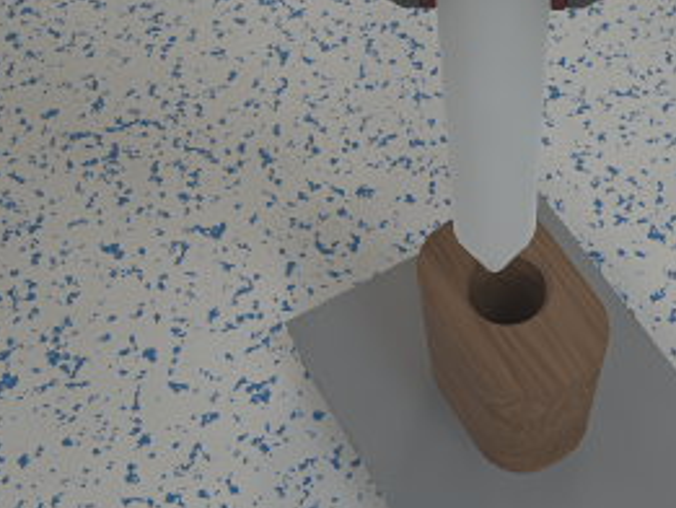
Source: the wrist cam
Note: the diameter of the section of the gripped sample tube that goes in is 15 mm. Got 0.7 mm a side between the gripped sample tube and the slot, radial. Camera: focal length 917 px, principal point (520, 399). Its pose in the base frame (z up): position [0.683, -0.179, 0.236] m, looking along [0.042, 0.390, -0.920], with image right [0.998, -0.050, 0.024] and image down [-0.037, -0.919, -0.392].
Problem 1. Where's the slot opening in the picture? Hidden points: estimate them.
(506, 286)

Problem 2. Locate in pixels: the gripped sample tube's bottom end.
(494, 263)

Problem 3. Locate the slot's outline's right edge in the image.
(547, 287)

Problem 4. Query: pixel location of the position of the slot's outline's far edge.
(507, 252)

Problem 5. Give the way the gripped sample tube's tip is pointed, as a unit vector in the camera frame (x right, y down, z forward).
[-0.02, 0.41, 0.91]

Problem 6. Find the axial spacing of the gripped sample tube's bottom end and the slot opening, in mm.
8.8

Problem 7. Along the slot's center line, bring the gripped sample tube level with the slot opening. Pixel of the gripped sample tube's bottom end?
(494, 286)

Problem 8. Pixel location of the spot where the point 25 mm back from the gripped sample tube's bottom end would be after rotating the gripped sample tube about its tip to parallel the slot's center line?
(494, 185)

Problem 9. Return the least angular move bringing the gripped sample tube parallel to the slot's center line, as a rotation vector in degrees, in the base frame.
[1, 0, 0]

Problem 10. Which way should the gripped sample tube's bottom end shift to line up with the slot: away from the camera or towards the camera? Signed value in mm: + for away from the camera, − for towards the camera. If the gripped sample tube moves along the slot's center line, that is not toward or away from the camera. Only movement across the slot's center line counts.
0.0

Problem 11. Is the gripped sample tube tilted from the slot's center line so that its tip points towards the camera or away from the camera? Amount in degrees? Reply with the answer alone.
1 degree towards

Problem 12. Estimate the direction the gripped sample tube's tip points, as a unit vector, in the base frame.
[0.00, -0.02, -1.00]

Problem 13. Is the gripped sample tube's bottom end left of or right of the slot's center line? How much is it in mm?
2.5 mm left
